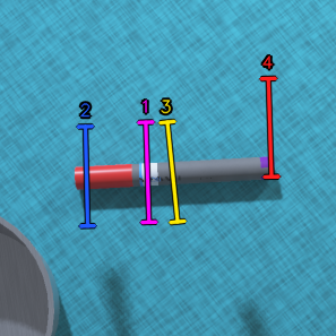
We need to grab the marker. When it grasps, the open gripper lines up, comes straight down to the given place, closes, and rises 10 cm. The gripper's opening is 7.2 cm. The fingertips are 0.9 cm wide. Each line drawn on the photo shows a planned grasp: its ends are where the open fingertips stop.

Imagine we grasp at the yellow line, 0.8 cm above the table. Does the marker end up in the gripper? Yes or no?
Yes
